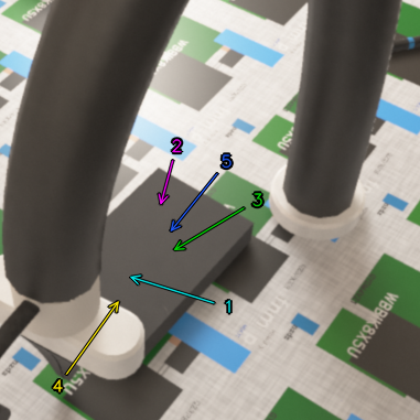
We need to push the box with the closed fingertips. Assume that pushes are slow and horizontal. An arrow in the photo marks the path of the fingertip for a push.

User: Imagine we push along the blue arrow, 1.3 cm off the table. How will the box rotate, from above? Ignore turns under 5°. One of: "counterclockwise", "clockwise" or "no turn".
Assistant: no turn
